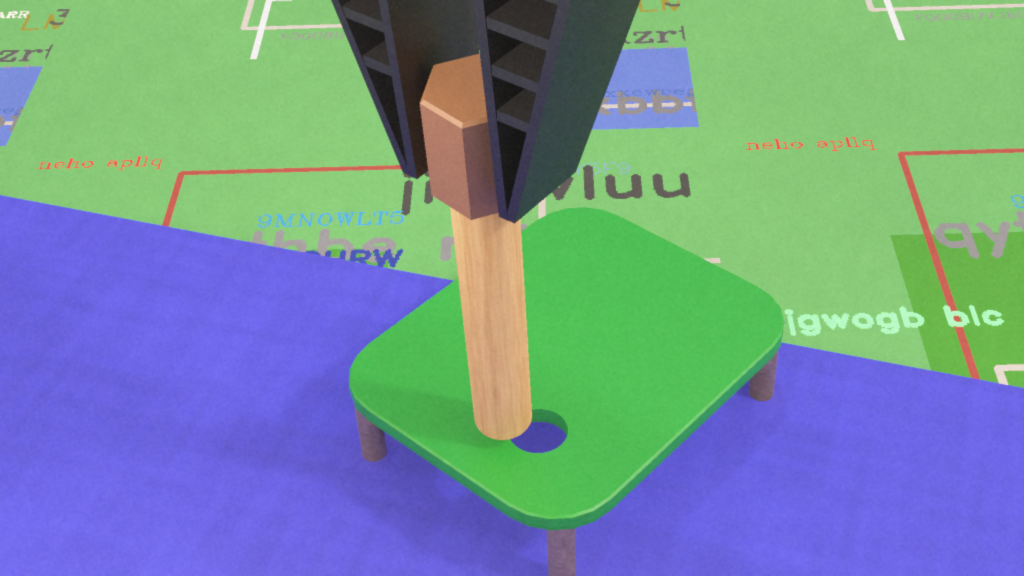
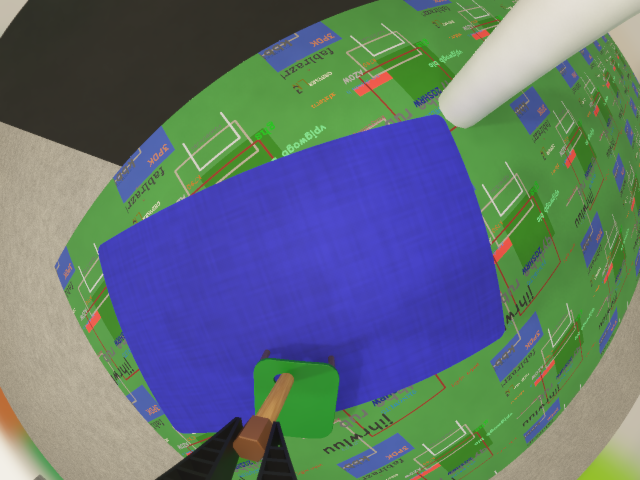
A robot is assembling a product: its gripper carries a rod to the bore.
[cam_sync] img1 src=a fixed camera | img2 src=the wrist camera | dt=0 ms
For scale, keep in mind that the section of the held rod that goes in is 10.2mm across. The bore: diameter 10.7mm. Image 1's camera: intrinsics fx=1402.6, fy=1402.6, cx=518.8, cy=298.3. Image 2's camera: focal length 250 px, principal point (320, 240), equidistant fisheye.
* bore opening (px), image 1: (538, 430)
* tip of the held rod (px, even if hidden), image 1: (503, 418)
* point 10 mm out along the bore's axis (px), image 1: (536, 391)
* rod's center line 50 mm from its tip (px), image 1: (486, 227)
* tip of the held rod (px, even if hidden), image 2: (286, 378)
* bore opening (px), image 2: (281, 380)
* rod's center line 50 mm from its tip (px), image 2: (266, 417)
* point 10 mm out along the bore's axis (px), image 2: (279, 388)
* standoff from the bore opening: 3.5 mm
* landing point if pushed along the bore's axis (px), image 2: (287, 376)
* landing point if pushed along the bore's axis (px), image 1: (504, 432)

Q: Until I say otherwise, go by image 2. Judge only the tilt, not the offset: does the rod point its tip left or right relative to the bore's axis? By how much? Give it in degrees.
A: right, 6 degrees

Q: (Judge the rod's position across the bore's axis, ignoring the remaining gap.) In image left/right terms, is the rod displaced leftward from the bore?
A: No

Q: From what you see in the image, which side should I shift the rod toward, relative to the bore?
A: The left

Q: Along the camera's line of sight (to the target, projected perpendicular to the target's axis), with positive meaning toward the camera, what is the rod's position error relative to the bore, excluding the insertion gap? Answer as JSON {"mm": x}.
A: {"mm": 4.9}

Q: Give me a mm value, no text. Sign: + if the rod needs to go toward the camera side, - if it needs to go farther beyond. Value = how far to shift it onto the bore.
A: -4.9

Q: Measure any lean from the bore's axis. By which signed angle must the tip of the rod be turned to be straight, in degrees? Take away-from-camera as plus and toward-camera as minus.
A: -5°

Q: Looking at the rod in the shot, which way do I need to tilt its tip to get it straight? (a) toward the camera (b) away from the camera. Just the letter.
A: a

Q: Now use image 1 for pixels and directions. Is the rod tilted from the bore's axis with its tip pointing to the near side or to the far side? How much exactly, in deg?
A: far side, 8 degrees

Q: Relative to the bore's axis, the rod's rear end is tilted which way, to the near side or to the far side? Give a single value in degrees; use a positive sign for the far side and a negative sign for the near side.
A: -8
